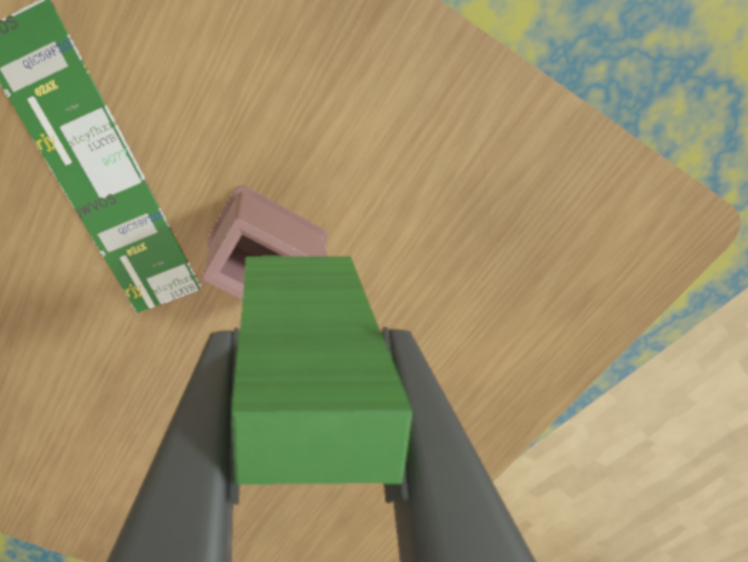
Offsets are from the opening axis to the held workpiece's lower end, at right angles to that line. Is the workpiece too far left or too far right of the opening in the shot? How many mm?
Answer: Right, 9.3 mm
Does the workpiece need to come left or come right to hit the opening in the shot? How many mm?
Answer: Left, 9.3 mm
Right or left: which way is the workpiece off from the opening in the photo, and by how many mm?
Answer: Right, 9.3 mm
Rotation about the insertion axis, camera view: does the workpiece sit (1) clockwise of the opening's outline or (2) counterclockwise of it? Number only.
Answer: 2
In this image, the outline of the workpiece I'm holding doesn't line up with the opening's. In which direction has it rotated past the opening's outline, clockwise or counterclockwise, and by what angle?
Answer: Counterclockwise, 30°.
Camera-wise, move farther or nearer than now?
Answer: Farther
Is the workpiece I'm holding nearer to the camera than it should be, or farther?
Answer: It's nearer than it should be.
